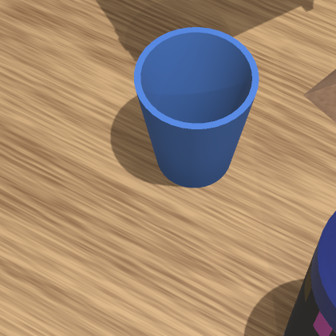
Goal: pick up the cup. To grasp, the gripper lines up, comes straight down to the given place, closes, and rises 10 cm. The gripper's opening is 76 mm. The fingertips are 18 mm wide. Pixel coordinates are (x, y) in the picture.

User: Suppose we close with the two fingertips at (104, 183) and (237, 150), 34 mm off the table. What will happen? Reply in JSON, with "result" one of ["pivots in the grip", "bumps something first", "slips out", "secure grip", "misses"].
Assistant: {"result": "bumps something first"}
